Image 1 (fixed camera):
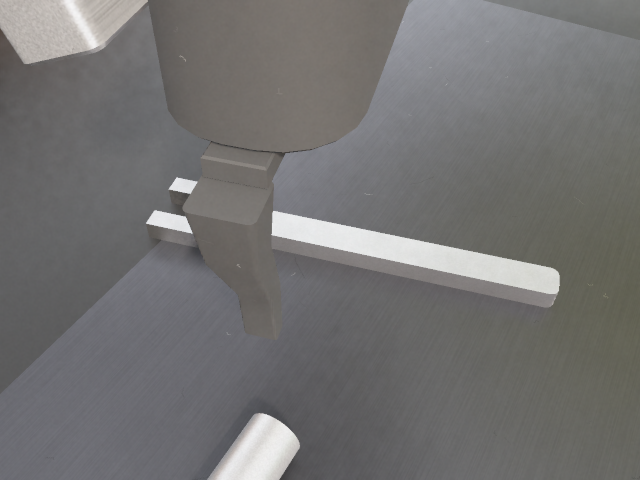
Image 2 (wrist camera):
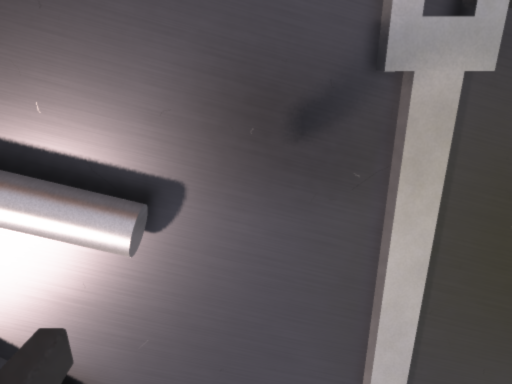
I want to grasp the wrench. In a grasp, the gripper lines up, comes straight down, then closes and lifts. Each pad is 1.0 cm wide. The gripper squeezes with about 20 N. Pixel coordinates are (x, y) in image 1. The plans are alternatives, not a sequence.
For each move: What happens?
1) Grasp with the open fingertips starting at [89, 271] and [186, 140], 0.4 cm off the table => The fingers miss it, and close on air.
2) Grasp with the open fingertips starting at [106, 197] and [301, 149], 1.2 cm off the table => The fingers miss it, and close on air.
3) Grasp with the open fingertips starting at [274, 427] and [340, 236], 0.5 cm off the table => A finger hits the steel rod on the way in.
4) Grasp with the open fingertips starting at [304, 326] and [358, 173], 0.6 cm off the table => It's held firmly, and lifts cleanly.
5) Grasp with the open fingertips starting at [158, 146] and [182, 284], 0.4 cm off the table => It swings in the fingers, since they grip too far from its center of mass.
